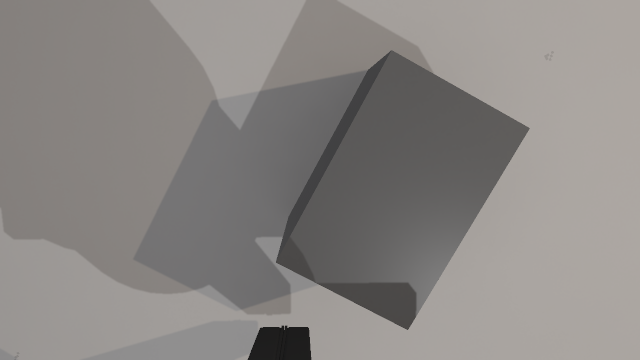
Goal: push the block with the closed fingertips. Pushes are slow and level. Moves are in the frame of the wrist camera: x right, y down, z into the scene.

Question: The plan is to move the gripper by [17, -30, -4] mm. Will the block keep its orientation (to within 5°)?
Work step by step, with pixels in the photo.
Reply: The push goes from [284, 342] to [343, 240].
In the photo, it goes mostly up.
The center of mass is at [385, 181]. Projected to the push's height, it's at [381, 177].
The push's line passes through the center of mass.
Pushing up, through the center of mass, slides it with almost no turn.
Answer: Yes

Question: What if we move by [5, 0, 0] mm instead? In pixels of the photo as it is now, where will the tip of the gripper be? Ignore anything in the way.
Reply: [300, 342]

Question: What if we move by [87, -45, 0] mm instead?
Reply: [585, 185]
